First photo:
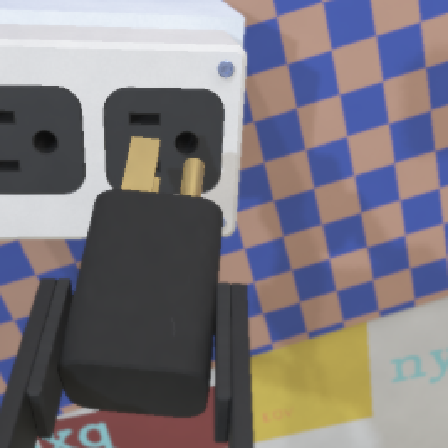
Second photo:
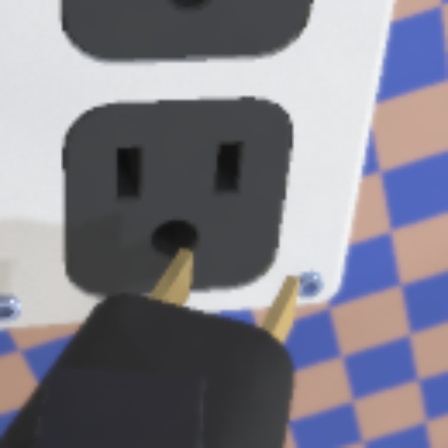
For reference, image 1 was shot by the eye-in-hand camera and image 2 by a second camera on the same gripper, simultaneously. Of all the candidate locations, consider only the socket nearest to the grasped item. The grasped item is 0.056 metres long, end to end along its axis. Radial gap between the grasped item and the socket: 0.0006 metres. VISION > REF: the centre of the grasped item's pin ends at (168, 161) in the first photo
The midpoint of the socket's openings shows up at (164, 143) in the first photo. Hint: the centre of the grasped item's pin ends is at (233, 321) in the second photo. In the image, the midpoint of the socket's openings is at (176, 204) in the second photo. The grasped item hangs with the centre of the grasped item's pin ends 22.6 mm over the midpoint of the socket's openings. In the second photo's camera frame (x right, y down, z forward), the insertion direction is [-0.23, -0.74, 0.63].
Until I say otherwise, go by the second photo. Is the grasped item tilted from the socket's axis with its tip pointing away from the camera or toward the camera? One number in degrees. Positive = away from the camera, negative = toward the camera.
18

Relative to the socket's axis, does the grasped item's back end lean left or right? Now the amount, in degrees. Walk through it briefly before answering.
Tip at (233, 321)
10 mm back along its center line: (208, 367)
If it were straight, that would be at (252, 381)
The difference has a component of 37.5 px left
At about 8.86 px/mm, that's 37.5 / 8.86 = 4.2 mm
Its back end leans asin(4.2 / 10) = 25° that way, so its tip points right
Final answer: left, 25 degrees
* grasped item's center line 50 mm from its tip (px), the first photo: (139, 360)
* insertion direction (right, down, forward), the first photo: [-0.12, -0.46, 0.88]
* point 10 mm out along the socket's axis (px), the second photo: (191, 254)
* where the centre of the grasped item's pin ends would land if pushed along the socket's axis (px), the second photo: (197, 202)
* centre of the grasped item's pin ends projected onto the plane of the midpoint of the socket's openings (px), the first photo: (163, 133)
